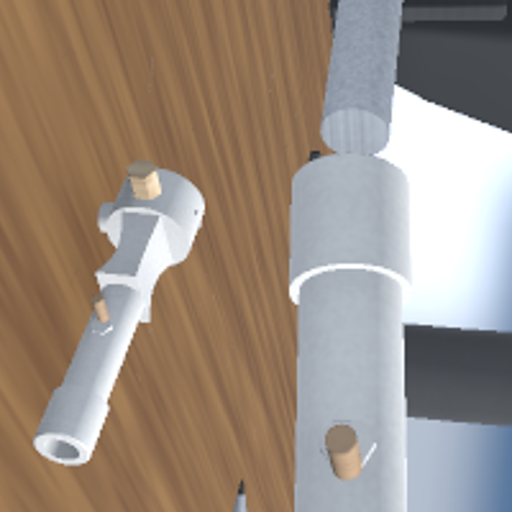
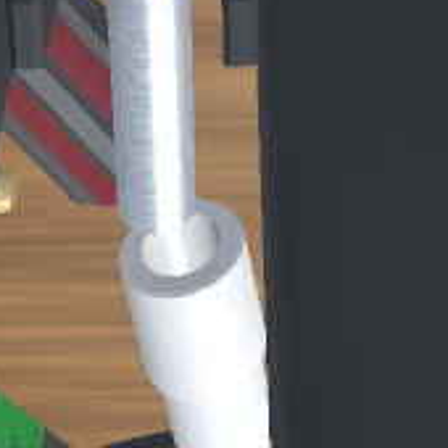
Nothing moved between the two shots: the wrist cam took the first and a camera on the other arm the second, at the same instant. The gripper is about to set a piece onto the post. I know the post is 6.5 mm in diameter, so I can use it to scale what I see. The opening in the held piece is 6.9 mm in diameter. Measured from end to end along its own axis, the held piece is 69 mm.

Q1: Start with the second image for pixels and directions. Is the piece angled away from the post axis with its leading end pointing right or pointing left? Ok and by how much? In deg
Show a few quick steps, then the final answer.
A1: Leading end at [180, 243]
20 mm back along its center line: [223, 420]
If it were straight, that would be at [186, 407]
The difference has a component of 36.2 px right
At about 11.07 px/mm, that's 36.2 / 11.07 = 3.3 mm
Its rear end leans asin(3.3 / 20) = 9° that way, so its leading end points left
Answer: Left, 9°
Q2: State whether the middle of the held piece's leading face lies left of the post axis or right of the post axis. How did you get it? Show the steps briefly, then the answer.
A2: Leading end at [180, 243], post at [157, 203]
Gap along the axis ≈ 4.6 mm
Pushed straight on, it lands at [179, 202]
Its miss has a component of 22.3 px right
Scale that way ≈ 12.0 px/mm
Offset = 22.3 / 12.0 = 1.9 mm
Answer: Right
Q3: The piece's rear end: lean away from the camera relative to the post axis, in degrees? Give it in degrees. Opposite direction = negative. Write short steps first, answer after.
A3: Leading end at [180, 243]
20 mm back along its center line: [223, 420]
If it were straight, that would be at [186, 407]
The difference has a component of 18.9 px towards the camera
At about 10.5 px/mm, that's 18.9 / 10.5 = 1.8 mm
Its rear end leans asin(1.8 / 20) = 5° that way, so its leading end points away from the camera
Answer: -5
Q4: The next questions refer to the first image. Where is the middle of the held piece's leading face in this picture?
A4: [350, 183]
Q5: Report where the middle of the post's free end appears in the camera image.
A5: [355, 133]
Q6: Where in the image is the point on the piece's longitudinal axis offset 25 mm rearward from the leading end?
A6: [351, 438]
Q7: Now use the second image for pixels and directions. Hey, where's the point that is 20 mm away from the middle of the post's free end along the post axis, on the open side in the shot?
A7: [164, 373]
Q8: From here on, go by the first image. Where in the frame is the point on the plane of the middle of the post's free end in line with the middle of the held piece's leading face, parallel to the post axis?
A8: [355, 147]
